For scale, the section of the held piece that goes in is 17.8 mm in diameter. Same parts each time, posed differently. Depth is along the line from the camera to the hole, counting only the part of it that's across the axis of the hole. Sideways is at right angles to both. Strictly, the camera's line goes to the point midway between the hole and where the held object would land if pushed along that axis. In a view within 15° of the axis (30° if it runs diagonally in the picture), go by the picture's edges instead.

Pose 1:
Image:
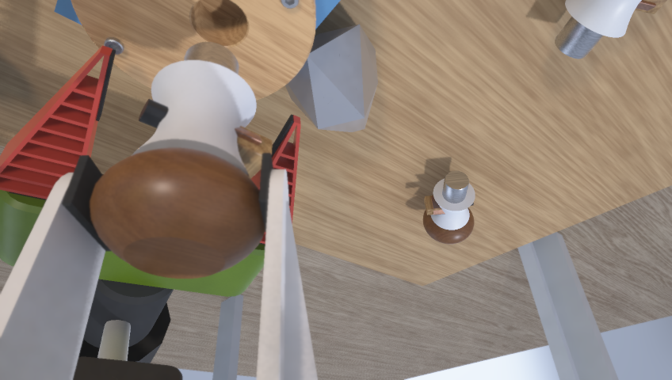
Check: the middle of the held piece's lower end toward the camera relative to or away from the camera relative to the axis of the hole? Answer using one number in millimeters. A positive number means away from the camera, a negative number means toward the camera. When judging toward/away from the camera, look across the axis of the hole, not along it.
0.0

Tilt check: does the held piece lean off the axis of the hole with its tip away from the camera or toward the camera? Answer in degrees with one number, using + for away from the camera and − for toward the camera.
0
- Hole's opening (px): [219, 23]
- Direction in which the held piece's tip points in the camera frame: [-0.04, -0.82, 0.57]
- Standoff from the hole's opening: 22.2 mm

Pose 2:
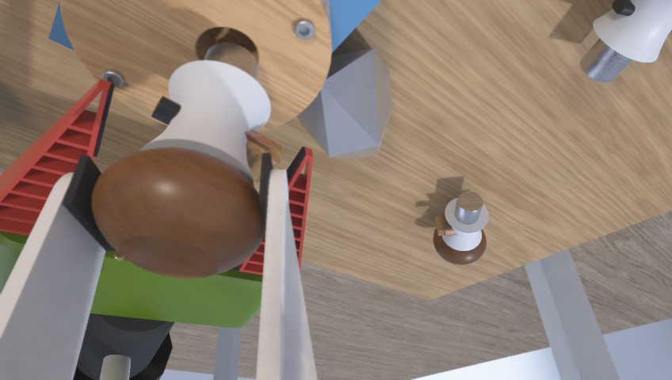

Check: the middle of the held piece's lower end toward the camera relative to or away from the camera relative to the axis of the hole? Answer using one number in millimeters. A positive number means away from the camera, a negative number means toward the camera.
1.0
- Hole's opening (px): [227, 54]
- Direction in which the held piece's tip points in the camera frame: [0.07, -0.82, 0.57]
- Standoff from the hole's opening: 2.8 mm
